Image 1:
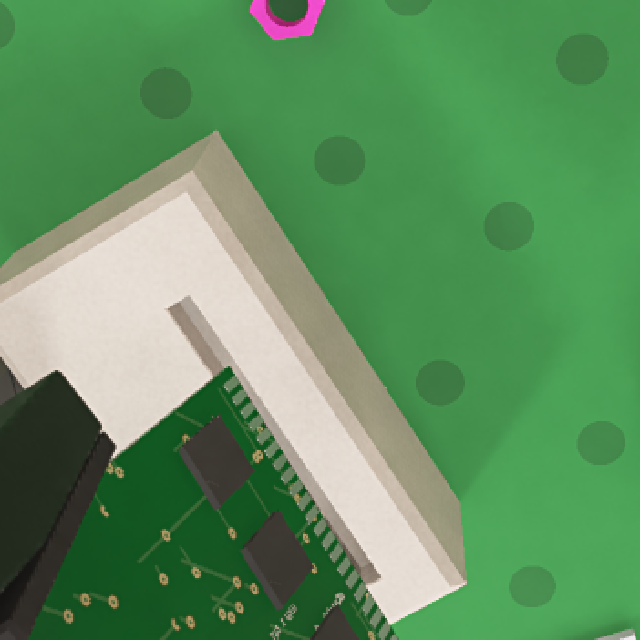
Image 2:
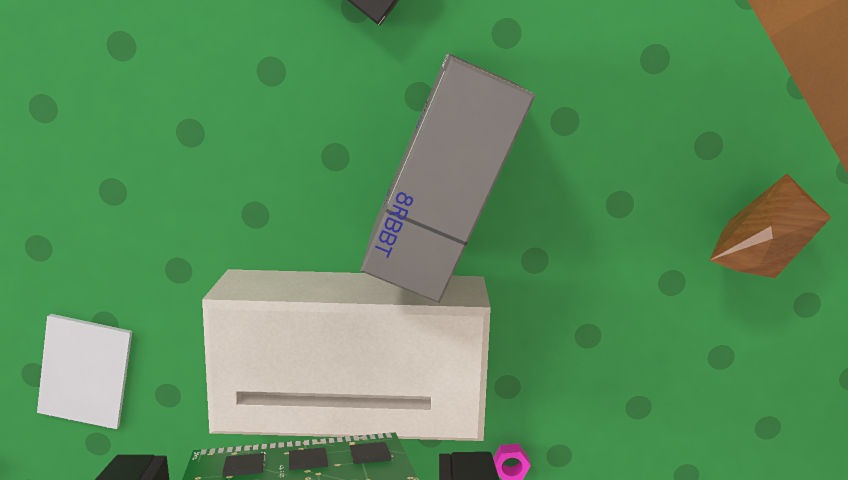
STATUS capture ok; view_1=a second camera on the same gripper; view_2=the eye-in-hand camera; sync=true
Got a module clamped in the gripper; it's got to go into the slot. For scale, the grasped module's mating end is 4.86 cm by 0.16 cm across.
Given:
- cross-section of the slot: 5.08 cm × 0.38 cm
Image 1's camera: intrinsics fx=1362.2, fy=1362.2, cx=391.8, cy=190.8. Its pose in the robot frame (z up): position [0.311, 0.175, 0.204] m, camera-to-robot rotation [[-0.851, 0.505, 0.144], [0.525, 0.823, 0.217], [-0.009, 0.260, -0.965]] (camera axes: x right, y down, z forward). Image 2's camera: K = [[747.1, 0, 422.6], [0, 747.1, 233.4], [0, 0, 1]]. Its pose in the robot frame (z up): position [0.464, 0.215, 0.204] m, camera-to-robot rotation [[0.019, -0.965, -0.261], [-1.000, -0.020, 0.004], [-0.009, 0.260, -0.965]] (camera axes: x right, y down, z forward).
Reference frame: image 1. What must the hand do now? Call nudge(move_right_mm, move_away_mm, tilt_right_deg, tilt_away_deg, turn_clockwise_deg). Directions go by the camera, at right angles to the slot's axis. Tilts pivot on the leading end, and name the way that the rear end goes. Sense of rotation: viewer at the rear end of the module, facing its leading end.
nudge(-7.8, -2.8, 17, 0, 2)
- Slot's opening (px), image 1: [277, 447]
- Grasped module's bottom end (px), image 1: [322, 524]
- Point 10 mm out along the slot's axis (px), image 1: [270, 480]
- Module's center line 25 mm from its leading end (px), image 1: [247, 619]
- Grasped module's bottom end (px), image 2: [296, 443]
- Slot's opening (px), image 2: [333, 401]
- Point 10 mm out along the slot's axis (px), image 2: [328, 420]
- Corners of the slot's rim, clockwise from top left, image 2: [236, 391], [431, 397], [430, 410], [236, 404]
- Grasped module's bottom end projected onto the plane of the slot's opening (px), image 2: [306, 414]
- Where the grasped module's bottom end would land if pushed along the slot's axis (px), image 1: [328, 473]
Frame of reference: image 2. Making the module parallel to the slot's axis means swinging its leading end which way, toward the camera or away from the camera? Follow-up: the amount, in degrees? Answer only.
Toward, 16 degrees
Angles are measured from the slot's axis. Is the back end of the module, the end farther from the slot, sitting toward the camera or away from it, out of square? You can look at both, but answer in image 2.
Toward the camera
